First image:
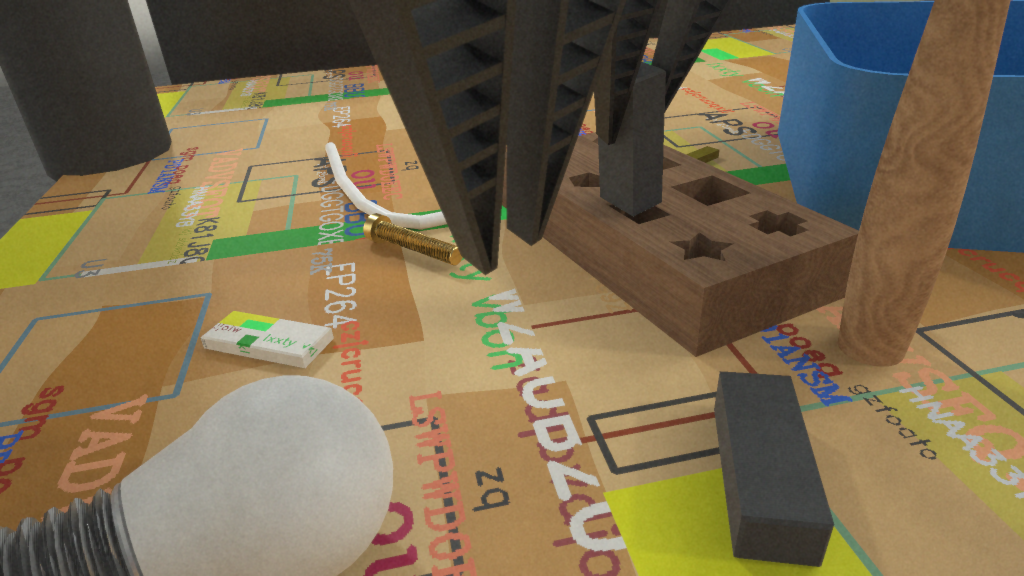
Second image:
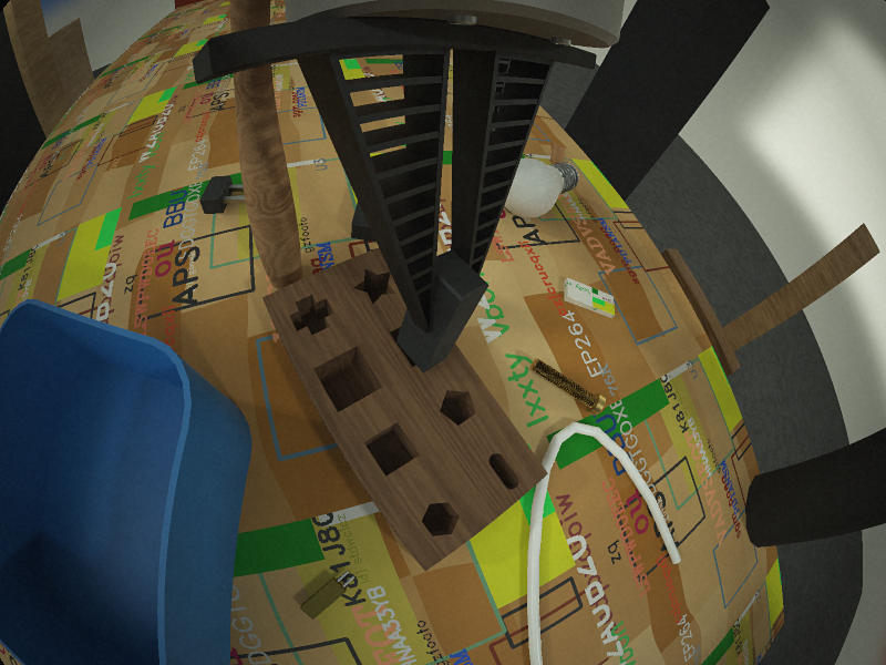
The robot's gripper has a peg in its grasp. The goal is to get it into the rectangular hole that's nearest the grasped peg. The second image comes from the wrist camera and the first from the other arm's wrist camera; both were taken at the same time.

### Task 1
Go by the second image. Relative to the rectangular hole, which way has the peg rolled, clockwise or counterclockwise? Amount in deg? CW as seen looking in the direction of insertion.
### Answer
6° counterclockwise
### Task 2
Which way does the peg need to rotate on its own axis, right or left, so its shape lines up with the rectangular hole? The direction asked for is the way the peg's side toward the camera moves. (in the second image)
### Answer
Left
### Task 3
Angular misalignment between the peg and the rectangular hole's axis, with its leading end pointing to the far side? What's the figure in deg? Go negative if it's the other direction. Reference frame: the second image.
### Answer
-8
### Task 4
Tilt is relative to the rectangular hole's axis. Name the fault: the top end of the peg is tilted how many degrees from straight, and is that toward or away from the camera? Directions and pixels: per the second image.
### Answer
8 degrees away from the camera
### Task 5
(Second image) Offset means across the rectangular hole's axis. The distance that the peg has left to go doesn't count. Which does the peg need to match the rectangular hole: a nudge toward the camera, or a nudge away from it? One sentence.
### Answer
It needs a nudge away from the camera.
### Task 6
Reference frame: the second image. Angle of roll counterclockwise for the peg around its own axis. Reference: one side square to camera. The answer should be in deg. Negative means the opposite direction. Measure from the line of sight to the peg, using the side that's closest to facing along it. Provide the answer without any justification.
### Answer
-29
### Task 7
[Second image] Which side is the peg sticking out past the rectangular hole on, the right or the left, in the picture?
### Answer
right
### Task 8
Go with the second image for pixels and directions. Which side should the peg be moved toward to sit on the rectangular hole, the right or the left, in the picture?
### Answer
left
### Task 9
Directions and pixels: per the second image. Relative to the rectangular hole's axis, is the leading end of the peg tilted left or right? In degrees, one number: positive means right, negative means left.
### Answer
0
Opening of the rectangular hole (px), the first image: [638, 210]
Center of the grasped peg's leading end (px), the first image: [630, 201]
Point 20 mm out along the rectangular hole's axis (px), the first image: [641, 158]
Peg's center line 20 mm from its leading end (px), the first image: [630, 153]
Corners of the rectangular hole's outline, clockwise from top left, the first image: [608, 205], [639, 197], [670, 214], [638, 224]
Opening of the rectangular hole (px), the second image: [414, 342]
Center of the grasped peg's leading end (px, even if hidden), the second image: [421, 350]
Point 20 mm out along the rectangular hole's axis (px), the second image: [422, 321]
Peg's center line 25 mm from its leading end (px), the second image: [435, 317]
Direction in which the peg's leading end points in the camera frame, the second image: [-0.29, 0.54, 0.79]
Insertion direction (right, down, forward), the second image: [-0.24, 0.43, 0.87]
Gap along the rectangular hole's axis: 0.14 cm
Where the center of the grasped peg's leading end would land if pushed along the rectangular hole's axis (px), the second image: [420, 351]
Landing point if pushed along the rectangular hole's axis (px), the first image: [630, 205]
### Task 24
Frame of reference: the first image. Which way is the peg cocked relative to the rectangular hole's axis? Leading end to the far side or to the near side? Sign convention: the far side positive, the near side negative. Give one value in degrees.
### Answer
7
